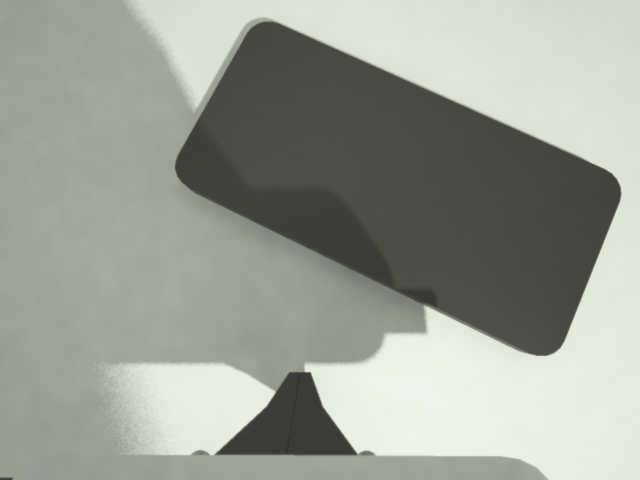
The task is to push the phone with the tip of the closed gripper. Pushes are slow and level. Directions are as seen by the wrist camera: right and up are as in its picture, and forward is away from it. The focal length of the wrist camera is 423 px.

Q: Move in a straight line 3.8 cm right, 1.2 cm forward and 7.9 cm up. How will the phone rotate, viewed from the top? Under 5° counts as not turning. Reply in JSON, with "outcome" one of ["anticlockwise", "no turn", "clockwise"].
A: {"outcome": "no turn"}

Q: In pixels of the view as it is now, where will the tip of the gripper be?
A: [400, 170]

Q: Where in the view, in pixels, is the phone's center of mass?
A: [394, 181]

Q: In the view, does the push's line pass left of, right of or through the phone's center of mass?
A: Through it

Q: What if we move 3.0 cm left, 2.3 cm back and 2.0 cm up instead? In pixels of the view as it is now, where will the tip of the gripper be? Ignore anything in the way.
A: [198, 349]
